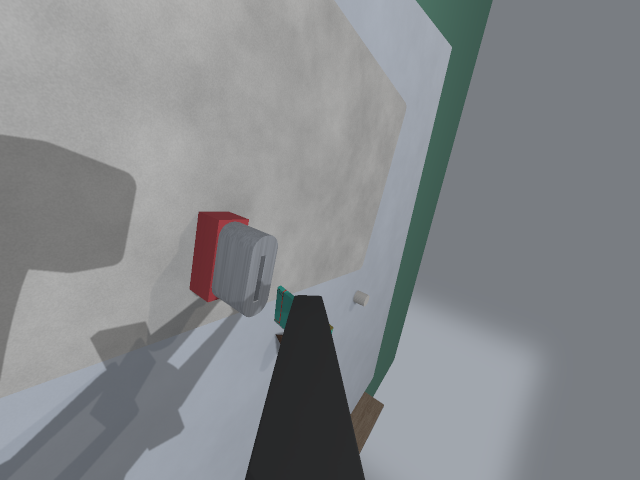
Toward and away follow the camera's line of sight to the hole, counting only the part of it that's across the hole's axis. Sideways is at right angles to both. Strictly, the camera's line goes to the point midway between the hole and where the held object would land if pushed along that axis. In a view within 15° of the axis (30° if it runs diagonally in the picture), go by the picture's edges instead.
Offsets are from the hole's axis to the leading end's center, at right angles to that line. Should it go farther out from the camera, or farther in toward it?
Farther in toward the camera, 3 mm.
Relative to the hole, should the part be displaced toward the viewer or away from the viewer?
Toward the viewer
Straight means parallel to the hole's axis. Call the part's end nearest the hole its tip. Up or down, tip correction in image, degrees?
Down 9°
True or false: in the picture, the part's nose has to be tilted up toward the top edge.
False
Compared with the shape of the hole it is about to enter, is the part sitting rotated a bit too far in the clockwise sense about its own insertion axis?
No
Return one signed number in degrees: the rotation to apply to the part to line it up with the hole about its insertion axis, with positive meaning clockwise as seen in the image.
18
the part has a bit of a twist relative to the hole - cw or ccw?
ccw
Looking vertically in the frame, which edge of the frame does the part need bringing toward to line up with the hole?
The top edge
